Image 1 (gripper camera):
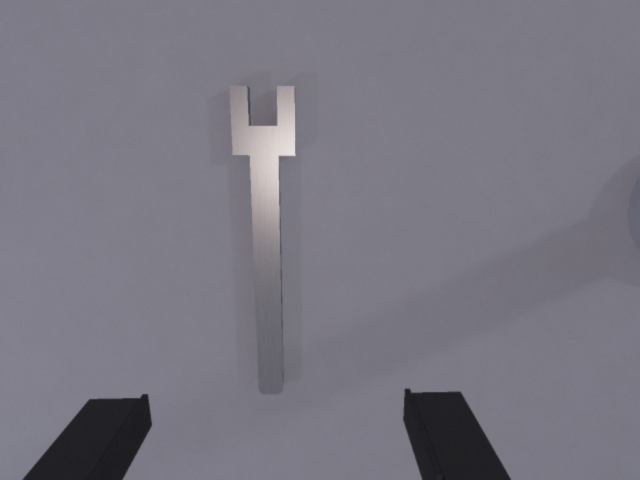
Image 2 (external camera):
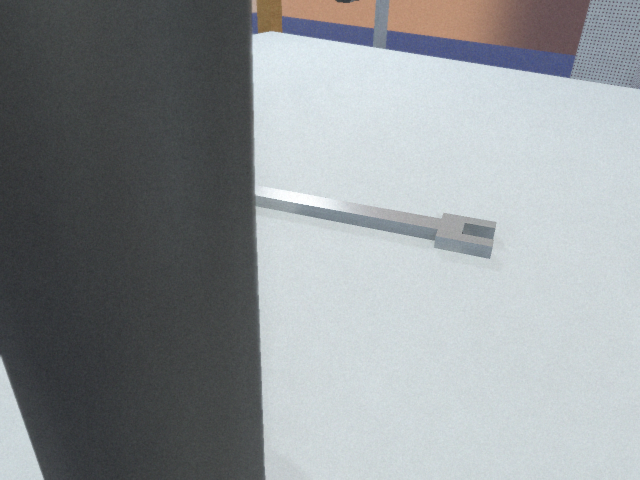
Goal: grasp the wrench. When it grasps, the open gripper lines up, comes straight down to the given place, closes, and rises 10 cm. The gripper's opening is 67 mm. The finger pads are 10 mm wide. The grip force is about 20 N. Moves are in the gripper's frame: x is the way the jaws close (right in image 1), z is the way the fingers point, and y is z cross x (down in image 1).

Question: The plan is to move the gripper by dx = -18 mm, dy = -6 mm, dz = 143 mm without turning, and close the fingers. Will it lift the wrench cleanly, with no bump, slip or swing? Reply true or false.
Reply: false
